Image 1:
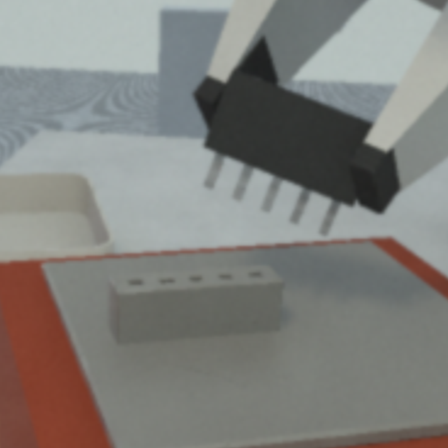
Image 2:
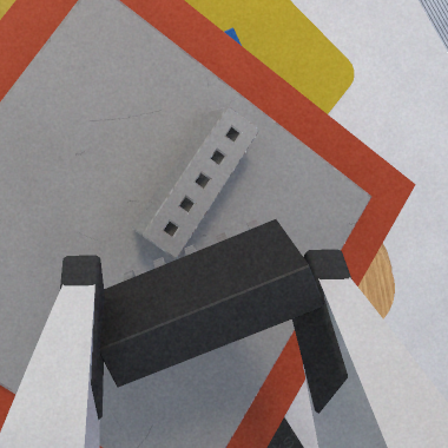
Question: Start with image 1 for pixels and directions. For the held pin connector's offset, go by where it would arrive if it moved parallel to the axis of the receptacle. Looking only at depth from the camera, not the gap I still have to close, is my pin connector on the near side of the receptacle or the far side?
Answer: It's on the far side.
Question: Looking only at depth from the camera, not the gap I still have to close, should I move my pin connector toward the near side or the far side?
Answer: Toward the near side.
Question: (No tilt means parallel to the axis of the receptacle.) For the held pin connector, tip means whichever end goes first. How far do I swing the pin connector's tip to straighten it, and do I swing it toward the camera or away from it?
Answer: 7°, away from the camera
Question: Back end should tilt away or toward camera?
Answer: toward
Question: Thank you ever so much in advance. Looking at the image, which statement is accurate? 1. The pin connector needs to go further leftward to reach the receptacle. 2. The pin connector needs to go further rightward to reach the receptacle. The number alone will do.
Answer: 1
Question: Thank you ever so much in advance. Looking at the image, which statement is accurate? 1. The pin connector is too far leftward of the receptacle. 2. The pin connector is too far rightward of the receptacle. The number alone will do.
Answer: 2
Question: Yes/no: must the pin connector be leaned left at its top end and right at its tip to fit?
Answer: yes
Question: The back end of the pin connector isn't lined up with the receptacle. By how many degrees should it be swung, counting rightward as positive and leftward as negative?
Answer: -18°
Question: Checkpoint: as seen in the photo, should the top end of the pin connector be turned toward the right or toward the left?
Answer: left
